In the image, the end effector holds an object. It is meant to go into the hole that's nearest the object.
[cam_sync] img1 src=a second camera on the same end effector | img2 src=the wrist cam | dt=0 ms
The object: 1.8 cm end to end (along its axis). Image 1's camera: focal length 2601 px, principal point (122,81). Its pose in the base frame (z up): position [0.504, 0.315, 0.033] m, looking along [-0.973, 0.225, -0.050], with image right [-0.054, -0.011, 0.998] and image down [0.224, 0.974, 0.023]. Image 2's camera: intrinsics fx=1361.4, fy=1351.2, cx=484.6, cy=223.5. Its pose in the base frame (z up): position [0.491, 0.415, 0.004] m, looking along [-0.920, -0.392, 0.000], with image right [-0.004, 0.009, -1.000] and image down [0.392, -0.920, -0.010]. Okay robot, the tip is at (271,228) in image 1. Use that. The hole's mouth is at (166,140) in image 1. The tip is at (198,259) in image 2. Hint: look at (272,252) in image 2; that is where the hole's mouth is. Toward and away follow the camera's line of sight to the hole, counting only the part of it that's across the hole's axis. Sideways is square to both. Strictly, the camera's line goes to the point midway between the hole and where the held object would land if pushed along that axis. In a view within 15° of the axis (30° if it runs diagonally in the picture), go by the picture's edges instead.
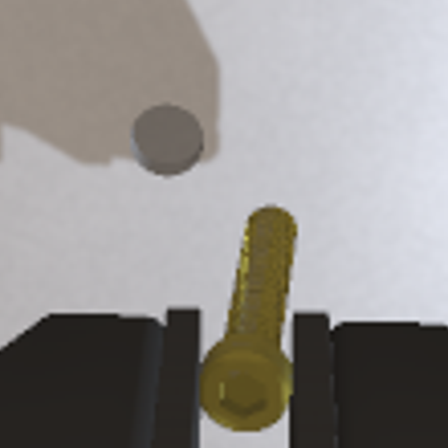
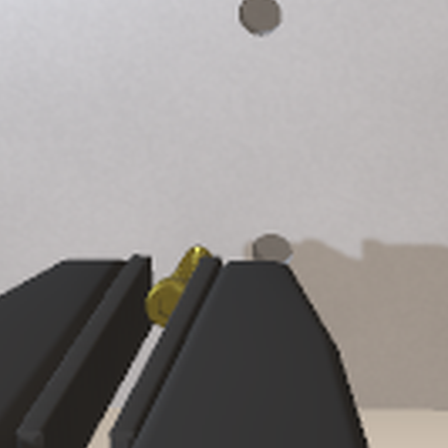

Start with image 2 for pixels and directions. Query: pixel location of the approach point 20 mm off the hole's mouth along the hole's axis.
(241,330)

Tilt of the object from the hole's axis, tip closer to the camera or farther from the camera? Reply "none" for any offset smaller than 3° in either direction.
farther

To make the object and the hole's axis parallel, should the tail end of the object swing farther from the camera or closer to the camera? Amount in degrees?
farther, 10°

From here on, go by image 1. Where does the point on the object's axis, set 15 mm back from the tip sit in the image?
(249,360)

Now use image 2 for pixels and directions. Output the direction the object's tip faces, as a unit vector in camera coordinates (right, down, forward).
[-0.07, -0.21, 0.97]

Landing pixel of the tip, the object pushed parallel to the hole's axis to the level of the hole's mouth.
(213,230)

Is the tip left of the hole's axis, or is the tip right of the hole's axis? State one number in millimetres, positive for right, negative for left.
-7

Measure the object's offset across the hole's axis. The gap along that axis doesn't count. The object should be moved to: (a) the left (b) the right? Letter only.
b

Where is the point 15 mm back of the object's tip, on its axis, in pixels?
(177,296)

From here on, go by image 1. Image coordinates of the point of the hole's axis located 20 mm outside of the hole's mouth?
(152,249)

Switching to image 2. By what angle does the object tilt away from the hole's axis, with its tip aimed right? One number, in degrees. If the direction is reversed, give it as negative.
0

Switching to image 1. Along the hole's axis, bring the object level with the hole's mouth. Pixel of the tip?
(271,184)

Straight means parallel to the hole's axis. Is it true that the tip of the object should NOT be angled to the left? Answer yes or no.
no

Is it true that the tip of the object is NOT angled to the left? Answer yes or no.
yes
